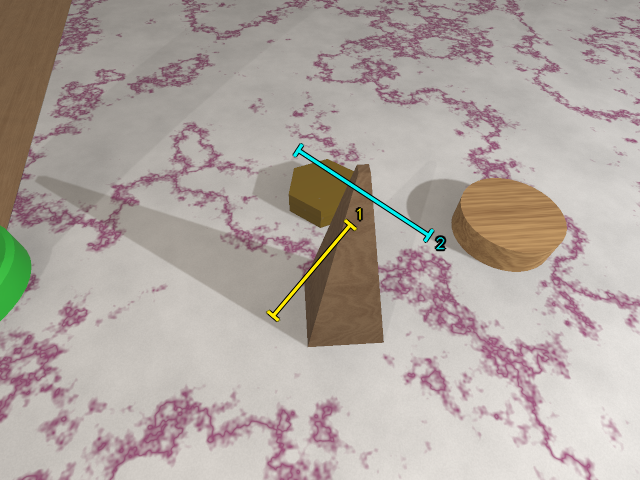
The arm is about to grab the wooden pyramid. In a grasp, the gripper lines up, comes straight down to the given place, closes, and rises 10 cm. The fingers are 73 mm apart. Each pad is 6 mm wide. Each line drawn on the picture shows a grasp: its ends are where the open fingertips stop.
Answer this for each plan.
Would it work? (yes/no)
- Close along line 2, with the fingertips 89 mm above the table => no
